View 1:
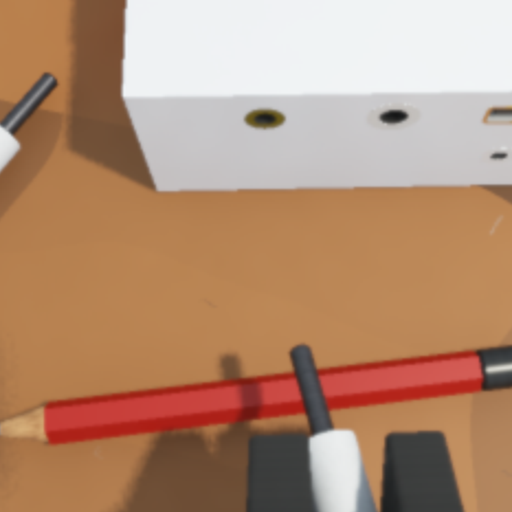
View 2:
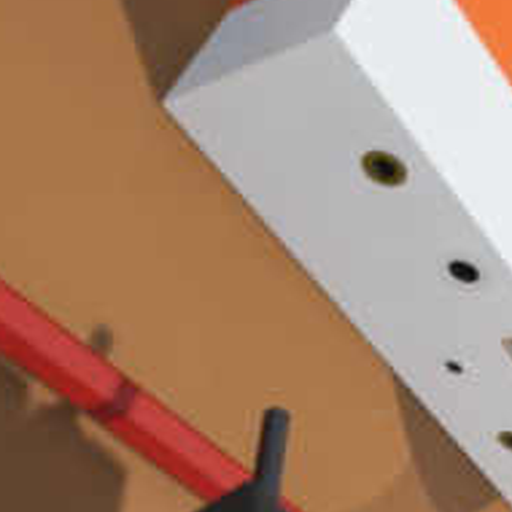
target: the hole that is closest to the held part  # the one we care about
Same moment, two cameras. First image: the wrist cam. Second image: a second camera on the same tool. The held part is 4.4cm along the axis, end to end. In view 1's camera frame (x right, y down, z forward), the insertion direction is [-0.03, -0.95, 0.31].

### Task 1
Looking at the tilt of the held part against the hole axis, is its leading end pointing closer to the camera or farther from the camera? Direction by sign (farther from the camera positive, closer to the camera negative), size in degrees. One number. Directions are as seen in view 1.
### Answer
12.4
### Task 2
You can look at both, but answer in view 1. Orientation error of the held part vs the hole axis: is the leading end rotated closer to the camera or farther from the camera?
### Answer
farther
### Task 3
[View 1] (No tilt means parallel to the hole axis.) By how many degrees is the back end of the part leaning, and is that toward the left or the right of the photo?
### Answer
12.8°, toward the right.
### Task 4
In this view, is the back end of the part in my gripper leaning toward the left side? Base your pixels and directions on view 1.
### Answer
No
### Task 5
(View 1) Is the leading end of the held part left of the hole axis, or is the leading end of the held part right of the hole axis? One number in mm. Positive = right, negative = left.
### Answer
5
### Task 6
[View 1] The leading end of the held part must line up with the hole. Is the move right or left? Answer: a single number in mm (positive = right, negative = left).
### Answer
-5
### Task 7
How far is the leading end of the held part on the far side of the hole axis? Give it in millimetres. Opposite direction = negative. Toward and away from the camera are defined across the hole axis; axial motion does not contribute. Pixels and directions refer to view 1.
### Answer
1
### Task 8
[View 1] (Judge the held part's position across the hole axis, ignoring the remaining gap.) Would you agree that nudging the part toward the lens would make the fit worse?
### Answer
No
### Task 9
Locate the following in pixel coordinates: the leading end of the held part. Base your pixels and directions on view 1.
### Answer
(299, 347)
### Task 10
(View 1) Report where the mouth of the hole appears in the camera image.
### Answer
(264, 118)
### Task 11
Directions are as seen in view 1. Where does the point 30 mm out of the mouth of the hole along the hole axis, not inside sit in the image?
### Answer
(267, 266)
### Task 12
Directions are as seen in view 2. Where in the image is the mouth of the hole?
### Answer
(383, 168)
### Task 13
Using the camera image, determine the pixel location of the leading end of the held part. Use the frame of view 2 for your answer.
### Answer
(277, 411)
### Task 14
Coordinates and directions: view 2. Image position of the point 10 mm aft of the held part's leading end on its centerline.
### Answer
(267, 474)
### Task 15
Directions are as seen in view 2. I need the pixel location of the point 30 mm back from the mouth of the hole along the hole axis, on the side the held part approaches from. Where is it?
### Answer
(305, 308)
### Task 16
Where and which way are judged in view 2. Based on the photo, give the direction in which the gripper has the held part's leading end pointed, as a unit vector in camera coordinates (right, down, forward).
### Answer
[0.18, -0.85, 0.49]
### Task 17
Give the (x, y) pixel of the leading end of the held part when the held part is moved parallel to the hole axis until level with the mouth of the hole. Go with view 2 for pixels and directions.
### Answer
(395, 193)
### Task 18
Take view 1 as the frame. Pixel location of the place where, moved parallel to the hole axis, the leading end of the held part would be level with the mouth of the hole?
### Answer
(292, 121)
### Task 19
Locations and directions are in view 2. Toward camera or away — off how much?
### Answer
4 mm away from the camera.
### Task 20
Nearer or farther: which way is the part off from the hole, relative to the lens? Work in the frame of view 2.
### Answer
Farther
